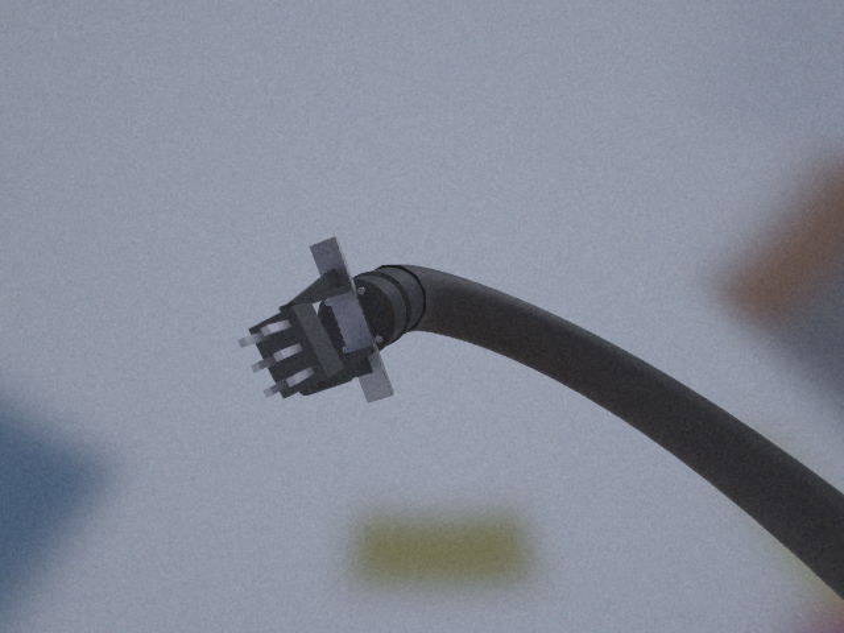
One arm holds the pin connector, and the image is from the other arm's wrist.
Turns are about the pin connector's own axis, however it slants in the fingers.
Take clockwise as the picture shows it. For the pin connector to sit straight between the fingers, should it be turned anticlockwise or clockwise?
clockwise

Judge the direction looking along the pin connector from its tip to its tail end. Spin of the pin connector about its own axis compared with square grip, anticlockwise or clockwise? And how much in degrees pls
anticlockwise, 7°

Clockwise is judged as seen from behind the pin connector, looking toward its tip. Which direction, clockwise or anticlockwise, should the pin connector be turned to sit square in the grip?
anticlockwise

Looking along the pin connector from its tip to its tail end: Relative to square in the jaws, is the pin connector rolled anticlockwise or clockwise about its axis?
anticlockwise
